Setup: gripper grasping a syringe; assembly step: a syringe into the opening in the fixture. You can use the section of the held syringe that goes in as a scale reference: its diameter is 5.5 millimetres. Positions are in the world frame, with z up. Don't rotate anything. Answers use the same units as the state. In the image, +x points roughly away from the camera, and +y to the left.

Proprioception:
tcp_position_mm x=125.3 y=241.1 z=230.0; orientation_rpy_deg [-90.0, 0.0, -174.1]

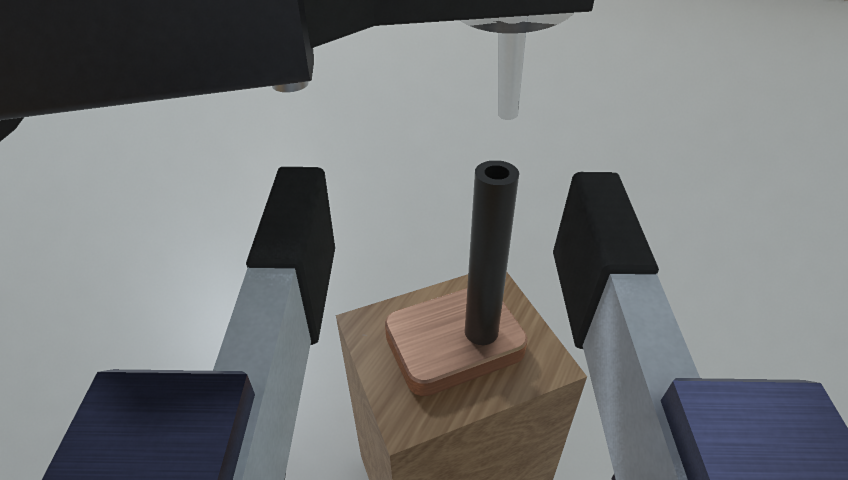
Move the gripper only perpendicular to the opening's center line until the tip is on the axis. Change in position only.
x=5.4 y=0.3 z=0.0
